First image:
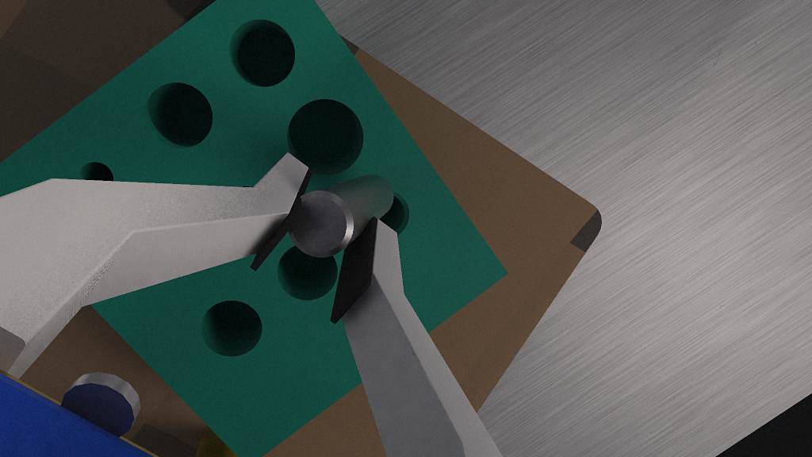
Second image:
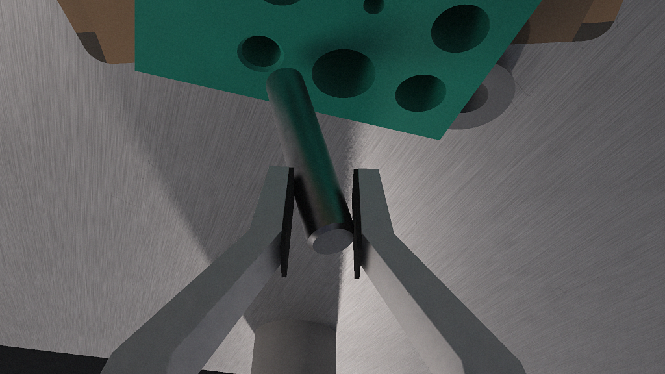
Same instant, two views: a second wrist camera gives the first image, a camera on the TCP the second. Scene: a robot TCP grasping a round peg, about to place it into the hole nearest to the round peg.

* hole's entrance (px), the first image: (384, 215)
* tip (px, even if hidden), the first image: (372, 196)
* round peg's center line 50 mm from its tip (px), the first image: (332, 217)
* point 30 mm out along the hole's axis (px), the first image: (399, 240)
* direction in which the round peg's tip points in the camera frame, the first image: [0.10, -0.13, 0.99]
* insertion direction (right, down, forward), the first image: [-0.16, -0.23, 0.96]
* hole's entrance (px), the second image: (260, 54)
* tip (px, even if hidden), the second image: (284, 81)
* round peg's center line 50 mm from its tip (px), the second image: (321, 205)
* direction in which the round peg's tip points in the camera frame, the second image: [-0.25, -0.74, 0.63]
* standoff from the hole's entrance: 8.9 mm
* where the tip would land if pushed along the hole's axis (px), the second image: (286, 62)
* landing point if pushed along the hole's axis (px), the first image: (368, 190)

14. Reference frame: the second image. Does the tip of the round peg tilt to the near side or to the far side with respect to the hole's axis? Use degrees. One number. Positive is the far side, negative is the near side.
7.2

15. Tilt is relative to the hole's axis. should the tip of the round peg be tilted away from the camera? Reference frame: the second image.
no

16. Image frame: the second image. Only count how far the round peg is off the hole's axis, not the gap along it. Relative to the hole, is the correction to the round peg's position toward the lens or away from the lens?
Toward the lens

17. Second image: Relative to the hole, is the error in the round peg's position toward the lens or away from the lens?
Away from the lens

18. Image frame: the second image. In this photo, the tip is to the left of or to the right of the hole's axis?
right

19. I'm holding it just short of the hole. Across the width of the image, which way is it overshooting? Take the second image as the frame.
To the right.
